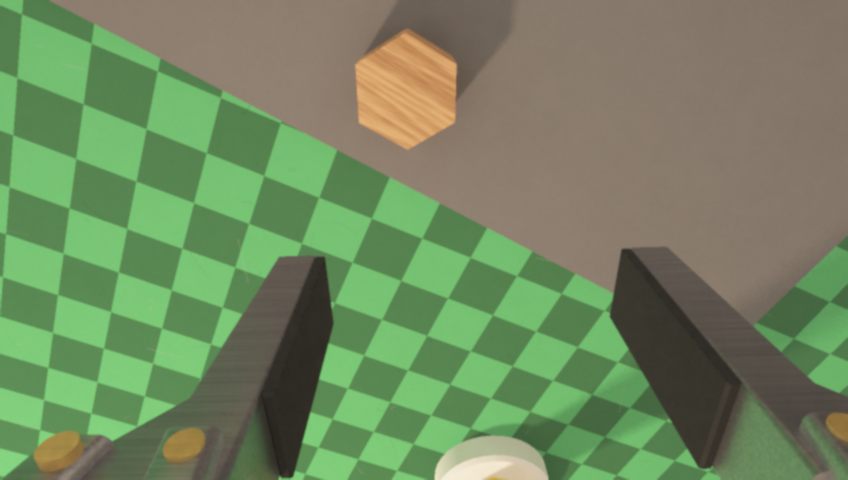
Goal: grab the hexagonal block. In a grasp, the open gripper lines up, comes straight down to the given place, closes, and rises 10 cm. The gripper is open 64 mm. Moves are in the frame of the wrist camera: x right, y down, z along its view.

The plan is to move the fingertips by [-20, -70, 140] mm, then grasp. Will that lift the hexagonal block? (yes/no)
yes
